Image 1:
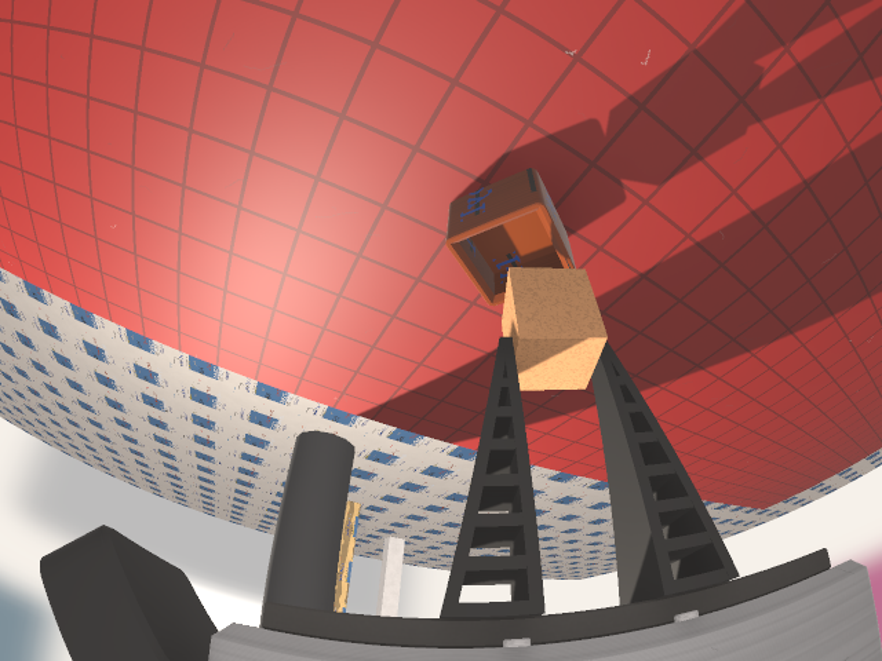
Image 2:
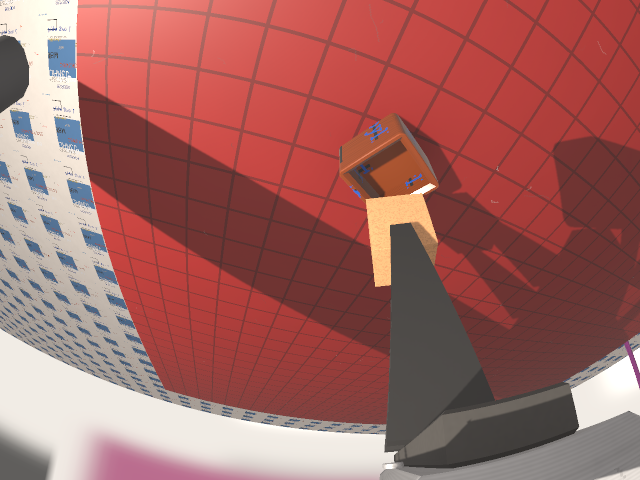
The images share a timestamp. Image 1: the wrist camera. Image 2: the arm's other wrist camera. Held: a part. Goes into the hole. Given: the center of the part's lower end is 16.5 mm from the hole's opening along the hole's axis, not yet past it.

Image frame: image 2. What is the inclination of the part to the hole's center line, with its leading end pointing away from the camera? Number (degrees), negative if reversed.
-3.0
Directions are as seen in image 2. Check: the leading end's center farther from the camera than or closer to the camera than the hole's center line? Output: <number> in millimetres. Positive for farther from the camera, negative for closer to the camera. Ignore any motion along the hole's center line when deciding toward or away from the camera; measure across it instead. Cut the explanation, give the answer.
7.8
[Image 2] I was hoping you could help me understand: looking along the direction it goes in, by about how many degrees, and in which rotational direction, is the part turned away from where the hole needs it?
29.9° clockwise
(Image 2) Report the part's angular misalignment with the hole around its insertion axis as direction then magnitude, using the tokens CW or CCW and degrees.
CW 29.9
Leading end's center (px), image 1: [541, 296]
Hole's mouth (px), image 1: [514, 260]
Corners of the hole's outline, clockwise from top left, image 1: [458, 245], [536, 214], [566, 274], [494, 299]
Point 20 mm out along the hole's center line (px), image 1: [517, 301]
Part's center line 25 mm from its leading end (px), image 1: [554, 358]
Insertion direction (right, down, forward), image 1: [0.06, -0.76, 0.65]
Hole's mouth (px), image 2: [391, 180]
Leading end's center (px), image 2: [394, 216]
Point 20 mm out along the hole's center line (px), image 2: [397, 207]
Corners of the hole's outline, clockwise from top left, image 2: [348, 175], [400, 142], [431, 185], [382, 212]
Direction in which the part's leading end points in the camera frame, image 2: [0.02, -0.74, 0.67]
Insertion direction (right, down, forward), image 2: [0.05, -0.71, 0.70]
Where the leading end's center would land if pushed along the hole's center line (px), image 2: [389, 193]
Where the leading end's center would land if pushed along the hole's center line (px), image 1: [536, 263]
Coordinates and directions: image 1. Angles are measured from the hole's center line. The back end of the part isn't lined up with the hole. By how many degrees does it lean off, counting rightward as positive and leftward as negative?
+3.0°
